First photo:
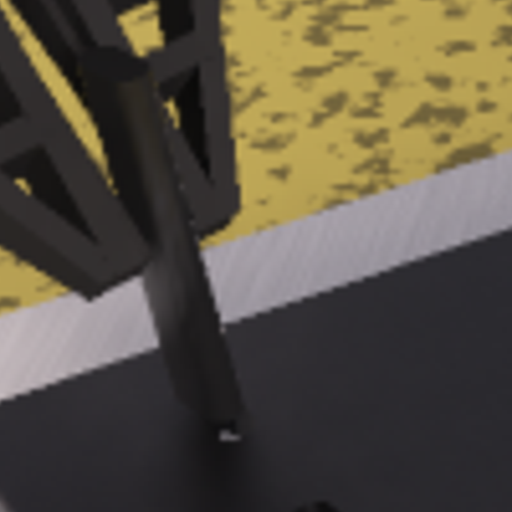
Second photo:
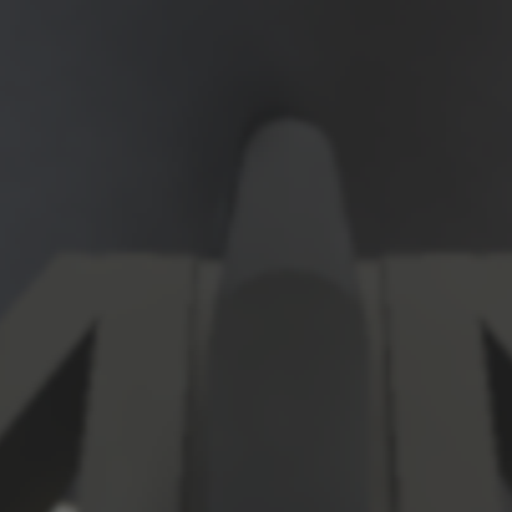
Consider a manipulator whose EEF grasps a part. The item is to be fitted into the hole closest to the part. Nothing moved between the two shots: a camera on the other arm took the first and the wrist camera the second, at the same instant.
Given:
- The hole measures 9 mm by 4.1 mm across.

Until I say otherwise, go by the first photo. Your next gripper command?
Tilt the part's rear end 5° to the right, pivoting on its tip. Twist it 11° clockwise, as seen from its rear end. Move the part 1 mm to the right. Then guide it straight in.
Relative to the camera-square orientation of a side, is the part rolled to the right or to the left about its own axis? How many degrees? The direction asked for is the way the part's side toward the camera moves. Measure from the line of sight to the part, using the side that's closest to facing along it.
25° right
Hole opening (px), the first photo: [223, 413]
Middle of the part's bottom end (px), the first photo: [209, 401]
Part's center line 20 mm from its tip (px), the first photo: [156, 216]
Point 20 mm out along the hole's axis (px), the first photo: [191, 224]
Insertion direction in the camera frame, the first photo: [0.07, 0.85, 0.53]
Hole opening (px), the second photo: [265, 211]
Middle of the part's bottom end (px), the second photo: [288, 222]
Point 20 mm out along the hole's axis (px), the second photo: [204, 284]
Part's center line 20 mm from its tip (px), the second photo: [288, 318]
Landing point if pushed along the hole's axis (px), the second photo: [292, 217]
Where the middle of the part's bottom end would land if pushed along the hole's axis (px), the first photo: [212, 417]
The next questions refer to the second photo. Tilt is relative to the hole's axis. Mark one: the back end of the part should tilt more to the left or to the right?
left
